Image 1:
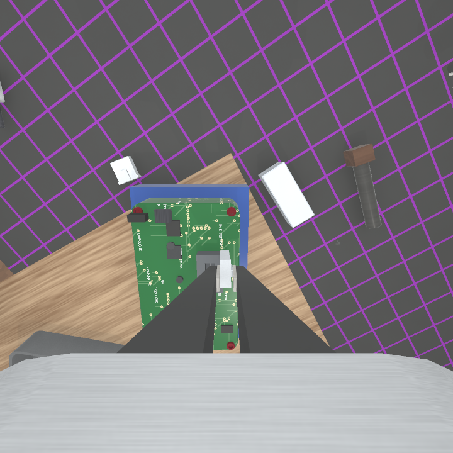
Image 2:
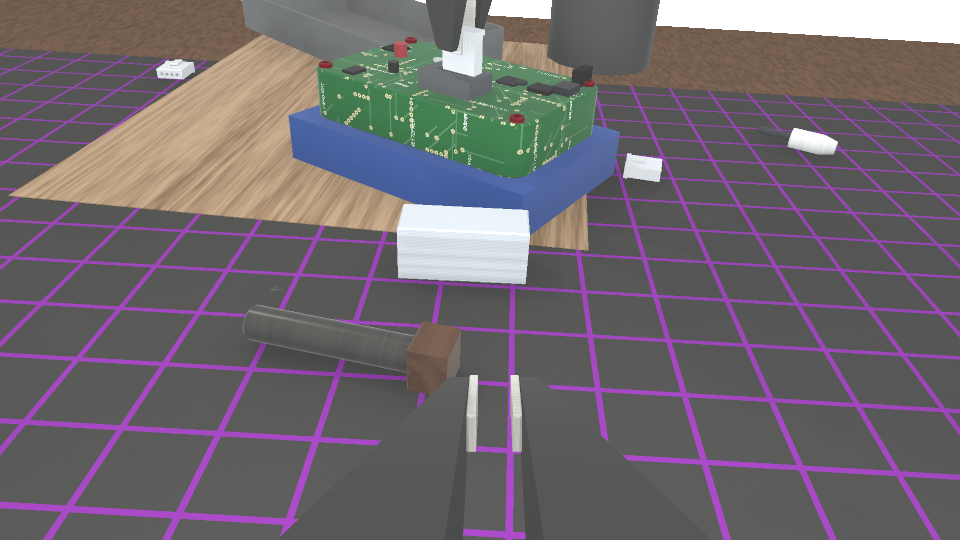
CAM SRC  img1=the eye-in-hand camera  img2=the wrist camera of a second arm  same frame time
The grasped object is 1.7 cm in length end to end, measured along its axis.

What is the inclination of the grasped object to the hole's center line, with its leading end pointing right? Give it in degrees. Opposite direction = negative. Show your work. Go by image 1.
Leading end at (224, 261)
10 mm back along its center line: (225, 268)
If it were straight, that would be at (224, 268)
The difference has a component of 0.7 px right
At about 1.74 px/mm, that's 0.7 / 1.74 = 0.4 mm
Its rear end leans asin(0.4 / 10) = 2° that way, so its leading end points left
Answer: -2
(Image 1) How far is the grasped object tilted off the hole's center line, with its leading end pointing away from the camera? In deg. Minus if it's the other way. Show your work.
Leading end at (224, 261)
10 mm back along its center line: (225, 268)
If it were straight, that would be at (224, 268)
The difference has a component of 0.1 px toward the camera
At about 1.6 px/mm, that's 0.1 / 1.6 = 0.1 mm
Its rear end leans asin(0.1 / 10) = 1° that way, so its leading end points away from the camera
Answer: 1
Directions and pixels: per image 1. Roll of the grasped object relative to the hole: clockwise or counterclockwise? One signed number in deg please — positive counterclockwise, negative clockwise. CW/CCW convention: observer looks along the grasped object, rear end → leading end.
1
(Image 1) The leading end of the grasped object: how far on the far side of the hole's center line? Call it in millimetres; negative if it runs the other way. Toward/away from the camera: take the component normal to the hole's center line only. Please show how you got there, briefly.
Image 1: leading end at (224, 261), hole at (209, 274)
Image 2: leading end at (462, 71), hole at (454, 70)
Let g be the gap along the axis, d the offset away from image 1's camera, and s the offset to the right in image 1
s ≈ 8.4 mm
In image 1 it looks -8.7 mm out along the axis: 0.45 g + 0.89 d - 0.05 s = -8.7
In image 2 it looks -0.2 mm out along the axis: 0.96 g + 0.19 d - 0.21 s = -0.2
Solving: g = 3.9 mm, d = -11.3 mm
Answer: -11.3
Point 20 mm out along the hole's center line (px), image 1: (207, 290)
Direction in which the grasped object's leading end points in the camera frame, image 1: [-0.04, -0.26, 0.97]
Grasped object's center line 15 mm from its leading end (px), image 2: (462, 32)
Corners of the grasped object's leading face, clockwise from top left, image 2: (442, 69), (451, 65), (482, 73), (474, 77)
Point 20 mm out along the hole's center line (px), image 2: (456, 20)
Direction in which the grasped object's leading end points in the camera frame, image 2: [-0.03, 0.83, 0.56]
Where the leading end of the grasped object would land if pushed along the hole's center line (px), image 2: (462, 81)
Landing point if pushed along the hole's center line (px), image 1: (224, 259)
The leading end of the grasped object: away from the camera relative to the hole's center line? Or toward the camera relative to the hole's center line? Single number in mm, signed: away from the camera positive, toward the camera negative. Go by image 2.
-13.8
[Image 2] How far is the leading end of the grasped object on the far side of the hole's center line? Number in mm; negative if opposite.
-13.8
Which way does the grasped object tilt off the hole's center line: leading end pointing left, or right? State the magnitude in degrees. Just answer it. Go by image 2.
Right, 1 degree
